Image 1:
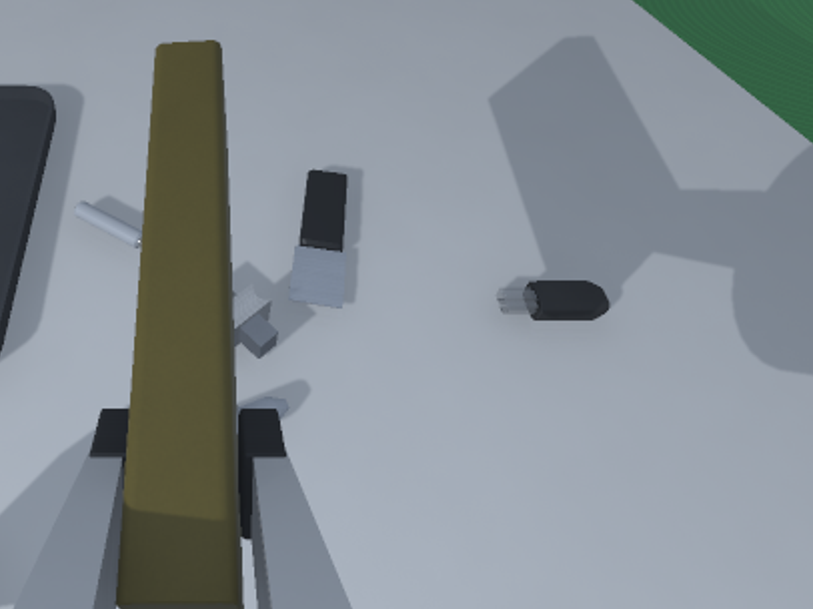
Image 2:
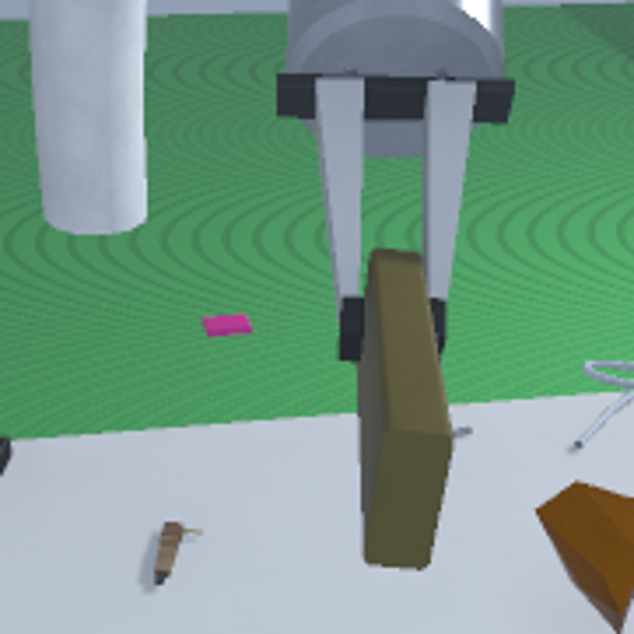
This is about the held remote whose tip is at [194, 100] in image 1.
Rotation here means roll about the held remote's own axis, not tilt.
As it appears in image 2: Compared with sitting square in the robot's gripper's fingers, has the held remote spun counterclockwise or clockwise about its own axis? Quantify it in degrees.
4.3 degrees clockwise
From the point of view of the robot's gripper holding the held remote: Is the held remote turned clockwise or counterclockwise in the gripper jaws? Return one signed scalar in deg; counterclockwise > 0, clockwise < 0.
4.3
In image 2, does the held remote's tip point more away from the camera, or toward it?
toward
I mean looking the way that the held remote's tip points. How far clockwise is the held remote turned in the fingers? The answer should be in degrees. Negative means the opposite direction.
-4.3
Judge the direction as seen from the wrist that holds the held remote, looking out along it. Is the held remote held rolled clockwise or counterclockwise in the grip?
counterclockwise
